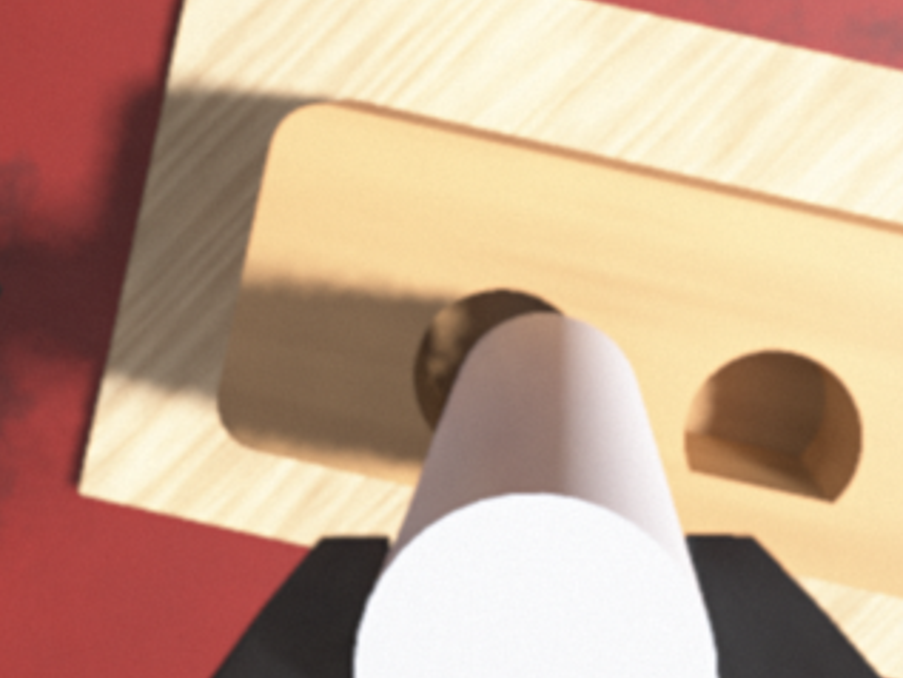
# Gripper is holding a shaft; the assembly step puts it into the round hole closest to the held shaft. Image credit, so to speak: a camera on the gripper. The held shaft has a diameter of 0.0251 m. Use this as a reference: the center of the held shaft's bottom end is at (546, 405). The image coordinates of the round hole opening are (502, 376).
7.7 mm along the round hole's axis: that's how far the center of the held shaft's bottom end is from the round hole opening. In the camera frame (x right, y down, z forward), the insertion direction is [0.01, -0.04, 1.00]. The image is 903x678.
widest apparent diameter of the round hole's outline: 178 px
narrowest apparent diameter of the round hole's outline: 176 px
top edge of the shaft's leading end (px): (546, 313)
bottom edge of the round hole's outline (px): (502, 465)
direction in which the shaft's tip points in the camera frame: [0.04, 0.01, 1.00]
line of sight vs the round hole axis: 13 deg
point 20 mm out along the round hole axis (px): (500, 411)
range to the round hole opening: 20.6 cm
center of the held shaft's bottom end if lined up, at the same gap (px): (501, 389)
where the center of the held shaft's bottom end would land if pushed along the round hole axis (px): (545, 392)
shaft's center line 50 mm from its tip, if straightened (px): (556, 524)
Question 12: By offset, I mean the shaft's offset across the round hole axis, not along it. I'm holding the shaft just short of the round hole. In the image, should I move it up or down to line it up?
up
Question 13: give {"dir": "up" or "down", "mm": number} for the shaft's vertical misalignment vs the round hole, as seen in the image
{"dir": "down", "mm": 2.2}
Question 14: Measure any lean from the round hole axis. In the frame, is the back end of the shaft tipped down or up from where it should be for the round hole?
up
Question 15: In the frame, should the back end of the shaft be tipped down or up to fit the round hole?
down
